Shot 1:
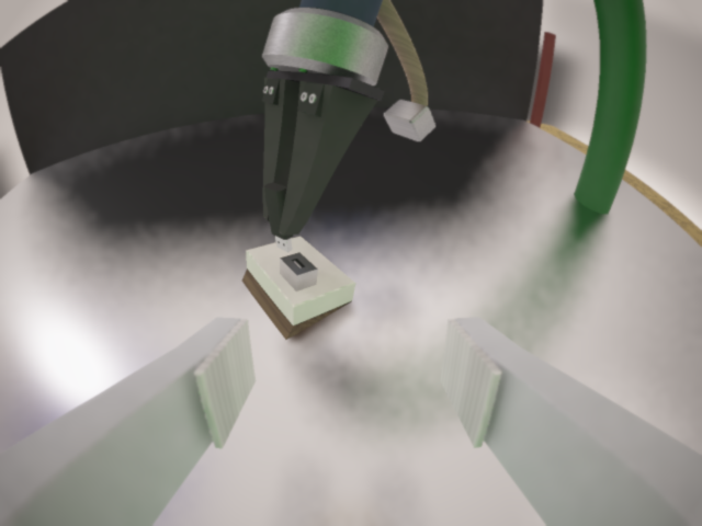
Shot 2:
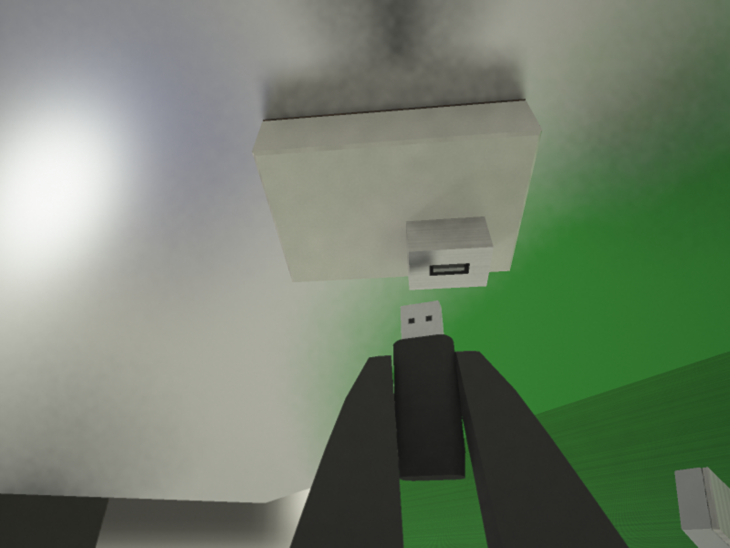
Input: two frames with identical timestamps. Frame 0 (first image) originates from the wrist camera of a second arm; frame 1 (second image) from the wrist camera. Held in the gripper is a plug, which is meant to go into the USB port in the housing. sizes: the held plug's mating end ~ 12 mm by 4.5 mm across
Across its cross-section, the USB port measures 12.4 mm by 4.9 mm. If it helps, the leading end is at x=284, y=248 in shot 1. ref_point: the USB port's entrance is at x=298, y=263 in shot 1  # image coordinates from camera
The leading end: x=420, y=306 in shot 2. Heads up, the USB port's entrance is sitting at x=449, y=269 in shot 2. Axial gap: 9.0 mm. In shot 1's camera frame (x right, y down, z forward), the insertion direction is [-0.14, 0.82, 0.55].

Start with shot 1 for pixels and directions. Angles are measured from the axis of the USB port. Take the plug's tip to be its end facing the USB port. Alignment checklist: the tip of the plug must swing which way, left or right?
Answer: left

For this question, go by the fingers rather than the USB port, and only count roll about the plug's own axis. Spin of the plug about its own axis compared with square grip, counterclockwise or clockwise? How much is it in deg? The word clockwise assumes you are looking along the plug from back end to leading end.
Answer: 15° counterclockwise

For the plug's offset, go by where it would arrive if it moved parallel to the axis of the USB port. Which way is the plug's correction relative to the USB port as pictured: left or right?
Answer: Right

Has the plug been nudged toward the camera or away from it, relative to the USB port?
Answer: Away from it

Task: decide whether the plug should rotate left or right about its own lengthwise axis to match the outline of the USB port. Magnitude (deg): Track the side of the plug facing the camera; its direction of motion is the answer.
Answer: 14° left

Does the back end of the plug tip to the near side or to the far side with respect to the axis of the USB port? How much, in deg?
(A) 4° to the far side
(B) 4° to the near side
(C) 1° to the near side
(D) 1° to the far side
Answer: B

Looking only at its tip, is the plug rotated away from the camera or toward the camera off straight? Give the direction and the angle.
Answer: Away from the camera, 4°
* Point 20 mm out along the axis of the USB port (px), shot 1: x=299, y=239
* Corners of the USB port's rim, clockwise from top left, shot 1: x=291, y=259, x=296, y=258, x=305, y=266, x=300, y=268
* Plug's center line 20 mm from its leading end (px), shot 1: x=280, y=224
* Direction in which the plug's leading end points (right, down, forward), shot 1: [0.01, 0.77, 0.64]
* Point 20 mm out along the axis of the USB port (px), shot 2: x=458, y=321
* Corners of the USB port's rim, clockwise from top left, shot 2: x=429, y=265, x=470, y=263, x=468, y=273, x=429, y=276
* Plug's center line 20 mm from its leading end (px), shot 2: x=424, y=368
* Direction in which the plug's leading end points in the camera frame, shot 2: [0.01, -0.84, 0.55]
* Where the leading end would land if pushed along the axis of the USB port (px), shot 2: x=418, y=284
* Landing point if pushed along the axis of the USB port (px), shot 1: x=284, y=259

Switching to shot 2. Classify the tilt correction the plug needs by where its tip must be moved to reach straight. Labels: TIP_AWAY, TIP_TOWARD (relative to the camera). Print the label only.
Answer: TIP_AWAY

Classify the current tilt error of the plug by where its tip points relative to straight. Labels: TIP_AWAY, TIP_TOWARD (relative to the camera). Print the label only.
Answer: TIP_TOWARD

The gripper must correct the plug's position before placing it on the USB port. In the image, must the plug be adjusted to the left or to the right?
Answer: To the right
